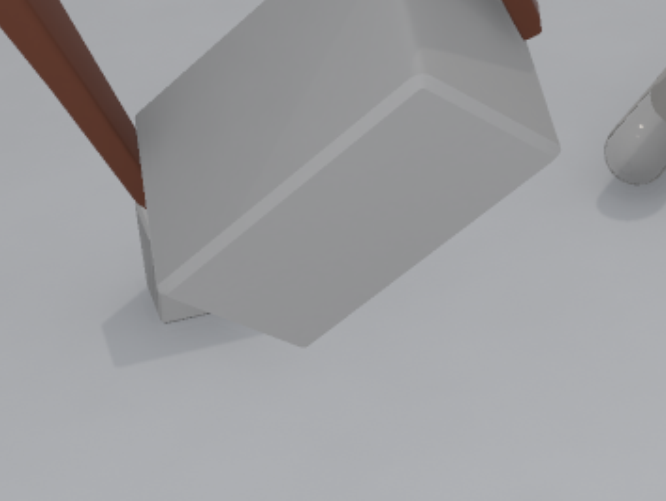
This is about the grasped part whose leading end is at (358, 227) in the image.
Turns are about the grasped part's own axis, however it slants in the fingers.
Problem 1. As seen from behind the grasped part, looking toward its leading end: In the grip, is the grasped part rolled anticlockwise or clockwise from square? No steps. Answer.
Clockwise

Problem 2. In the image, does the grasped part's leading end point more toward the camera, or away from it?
Toward
